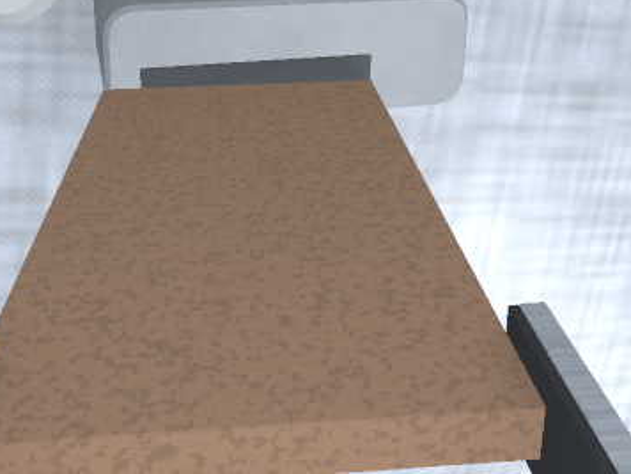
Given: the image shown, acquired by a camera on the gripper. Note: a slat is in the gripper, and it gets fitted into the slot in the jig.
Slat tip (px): (239,98)
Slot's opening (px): (260,75)
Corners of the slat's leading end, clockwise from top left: (103,89), (371,79), (370,107), (106,117)
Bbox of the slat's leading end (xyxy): [103, 79, 371, 117]
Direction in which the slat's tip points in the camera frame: [-0.08, -0.30, 0.95]
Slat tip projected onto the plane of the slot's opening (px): (220,69)
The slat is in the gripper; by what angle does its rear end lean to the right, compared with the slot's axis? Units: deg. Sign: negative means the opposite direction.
-12
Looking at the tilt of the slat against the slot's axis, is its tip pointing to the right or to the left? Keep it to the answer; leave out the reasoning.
Right
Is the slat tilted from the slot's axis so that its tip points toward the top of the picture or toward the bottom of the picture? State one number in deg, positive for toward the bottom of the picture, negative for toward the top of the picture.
-1
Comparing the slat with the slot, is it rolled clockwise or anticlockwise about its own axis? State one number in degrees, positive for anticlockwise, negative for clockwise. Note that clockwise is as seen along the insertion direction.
2
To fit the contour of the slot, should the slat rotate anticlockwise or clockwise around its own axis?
Clockwise
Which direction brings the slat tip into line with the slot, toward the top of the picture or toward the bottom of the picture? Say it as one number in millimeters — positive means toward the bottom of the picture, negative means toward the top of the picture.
2.2
